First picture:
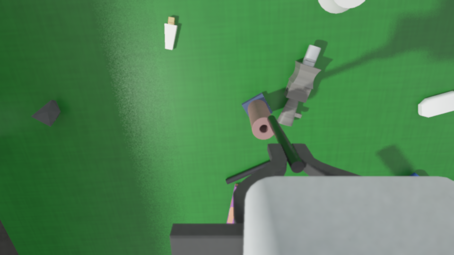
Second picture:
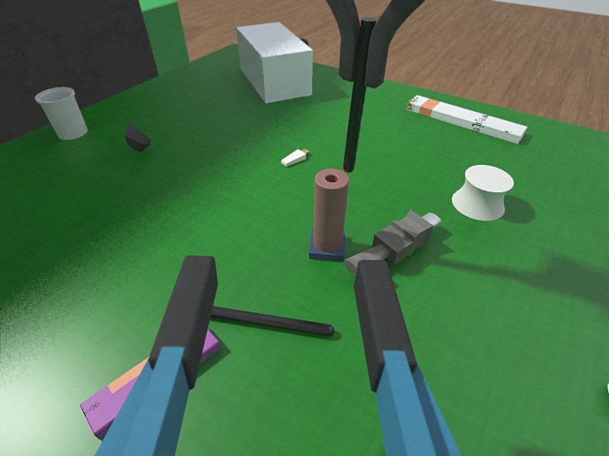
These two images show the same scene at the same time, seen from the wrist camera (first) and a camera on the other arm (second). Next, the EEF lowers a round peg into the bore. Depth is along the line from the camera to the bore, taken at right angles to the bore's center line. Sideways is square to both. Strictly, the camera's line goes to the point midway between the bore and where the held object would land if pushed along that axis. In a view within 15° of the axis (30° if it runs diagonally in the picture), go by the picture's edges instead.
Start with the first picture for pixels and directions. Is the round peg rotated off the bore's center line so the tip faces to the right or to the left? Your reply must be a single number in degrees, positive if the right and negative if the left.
-1

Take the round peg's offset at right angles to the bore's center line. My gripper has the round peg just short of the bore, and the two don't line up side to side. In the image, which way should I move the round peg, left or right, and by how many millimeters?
Left, 7.6 mm

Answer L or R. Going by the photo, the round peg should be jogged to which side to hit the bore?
L

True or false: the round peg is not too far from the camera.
True

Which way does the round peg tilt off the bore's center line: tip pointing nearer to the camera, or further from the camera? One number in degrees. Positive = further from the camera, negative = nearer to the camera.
1

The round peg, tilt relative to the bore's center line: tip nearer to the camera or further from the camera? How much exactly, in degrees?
further, 1°
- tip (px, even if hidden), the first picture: (270, 118)
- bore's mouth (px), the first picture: (264, 128)
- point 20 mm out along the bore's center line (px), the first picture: (267, 139)
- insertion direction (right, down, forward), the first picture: [0.00, -0.38, 0.92]
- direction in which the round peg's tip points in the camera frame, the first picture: [-0.01, -0.35, 0.94]
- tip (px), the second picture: (348, 171)
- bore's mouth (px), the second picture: (332, 178)
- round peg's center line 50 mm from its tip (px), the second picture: (360, 80)
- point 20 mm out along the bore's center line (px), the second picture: (334, 146)
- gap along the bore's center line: 0.9 mm
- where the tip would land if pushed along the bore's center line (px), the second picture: (347, 173)
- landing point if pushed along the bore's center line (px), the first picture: (270, 117)

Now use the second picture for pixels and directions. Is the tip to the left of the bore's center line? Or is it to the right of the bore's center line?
right
